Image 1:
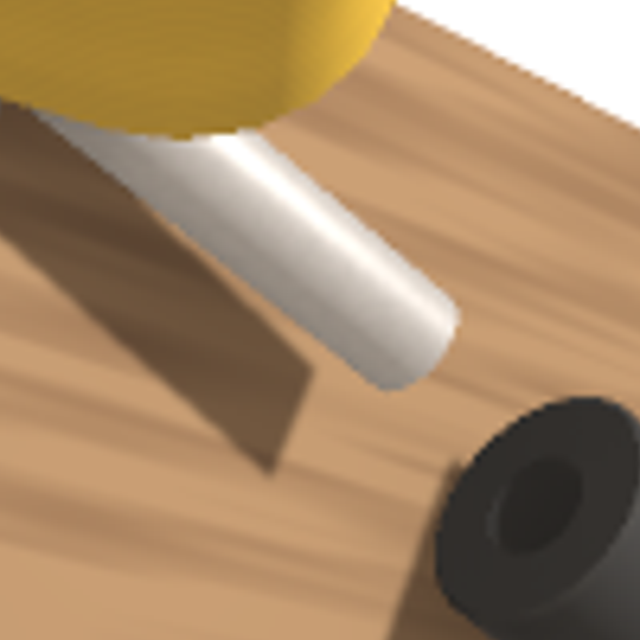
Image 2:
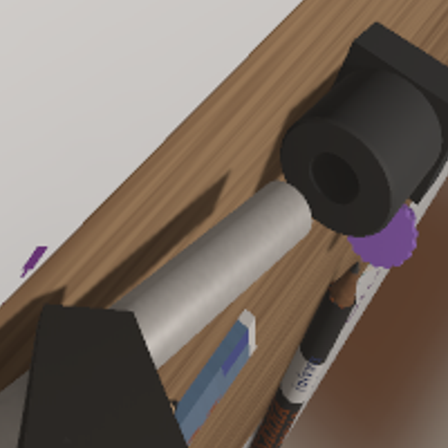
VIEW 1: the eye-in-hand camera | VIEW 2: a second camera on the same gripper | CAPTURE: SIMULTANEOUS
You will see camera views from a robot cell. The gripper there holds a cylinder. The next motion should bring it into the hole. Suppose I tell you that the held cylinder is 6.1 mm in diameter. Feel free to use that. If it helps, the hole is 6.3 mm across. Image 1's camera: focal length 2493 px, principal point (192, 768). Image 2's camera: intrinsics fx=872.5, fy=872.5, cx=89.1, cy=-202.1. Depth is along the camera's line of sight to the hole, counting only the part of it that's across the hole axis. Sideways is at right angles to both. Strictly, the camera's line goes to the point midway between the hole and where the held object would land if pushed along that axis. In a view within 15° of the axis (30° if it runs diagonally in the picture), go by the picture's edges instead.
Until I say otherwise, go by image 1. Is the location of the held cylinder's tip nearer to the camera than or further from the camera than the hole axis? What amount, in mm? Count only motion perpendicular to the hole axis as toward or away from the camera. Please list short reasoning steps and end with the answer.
Image 1: leading end at (412, 342), hole at (535, 505)
Image 2: leading end at (286, 209), hole at (333, 178)
Let g be the gap along the axis, d the offset away from image 1's camera, and s the offset downward in image 1
s ≈ -2.2 mm
In image 1 it looks 10.6 mm out along the axis: 0.75 g + 0.66 d + 0.01 s = 10.6
In image 2 it looks -1.3 mm across the axis (right is positive): -0.93 d - 0.36 s = -1.3
Solving: g = 12.2 mm, d = 2.2 mm
So: Further, 2.2 mm
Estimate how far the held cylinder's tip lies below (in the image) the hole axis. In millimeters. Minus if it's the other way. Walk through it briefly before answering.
Leading end at (412, 342), hole at (535, 505)
Gap along the axis ≈ 12.1 mm
Pushed straight in, it lands at (542, 458)
Its miss has a component of 39.4 px toward the top of the picture
Scale that way ≈ 18.21 px/mm
Offset = 39.4 / 18.21 = 2.2 mm
So: -2.2
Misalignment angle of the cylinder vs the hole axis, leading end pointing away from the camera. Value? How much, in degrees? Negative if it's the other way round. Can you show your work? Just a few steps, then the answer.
Leading end at (412, 342)
10 mm back along its center line: (285, 237)
If it were straight, that would be at (294, 236)
The difference has a component of 7.2 px further from the camera
At about 10.86 px/mm, that's 7.2 / 10.86 = 0.7 mm
Its back end leans asin(0.7 / 10) = 4° that way, so its leading end points nearer to the camera
So: -4
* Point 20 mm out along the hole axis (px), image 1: (311, 309)
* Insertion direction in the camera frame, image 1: [0.65, 0.43, 0.62]
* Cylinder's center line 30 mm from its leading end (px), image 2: (87, 376)
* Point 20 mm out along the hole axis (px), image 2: (244, 275)
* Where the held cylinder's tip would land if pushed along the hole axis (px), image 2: (337, 155)
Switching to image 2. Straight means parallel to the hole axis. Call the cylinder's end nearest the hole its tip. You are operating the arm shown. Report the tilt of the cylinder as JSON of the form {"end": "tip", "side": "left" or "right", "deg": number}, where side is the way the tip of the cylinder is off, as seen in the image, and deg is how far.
{"end": "tip", "side": "right", "deg": 4}
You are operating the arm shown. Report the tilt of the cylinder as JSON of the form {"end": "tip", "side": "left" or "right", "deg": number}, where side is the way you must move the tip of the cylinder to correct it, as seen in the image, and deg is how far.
{"end": "tip", "side": "left", "deg": 4}
